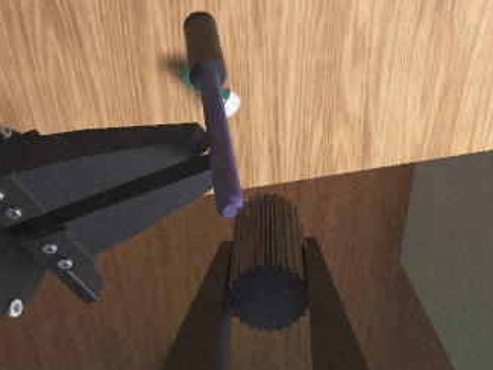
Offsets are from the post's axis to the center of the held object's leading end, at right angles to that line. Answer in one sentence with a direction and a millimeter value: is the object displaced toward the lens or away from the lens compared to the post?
It is displaced 5.3 mm toward the lens.
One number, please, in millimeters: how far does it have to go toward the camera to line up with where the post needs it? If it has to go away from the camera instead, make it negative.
-5.3 mm
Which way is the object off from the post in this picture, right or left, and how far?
Right, 7.8 mm
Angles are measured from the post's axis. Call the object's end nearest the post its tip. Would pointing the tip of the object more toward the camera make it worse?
No
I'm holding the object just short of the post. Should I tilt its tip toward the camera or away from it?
Toward the camera.
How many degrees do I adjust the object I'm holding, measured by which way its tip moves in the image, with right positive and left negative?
-8°
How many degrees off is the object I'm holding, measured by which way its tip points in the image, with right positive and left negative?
8°
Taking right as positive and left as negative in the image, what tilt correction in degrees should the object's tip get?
-8°
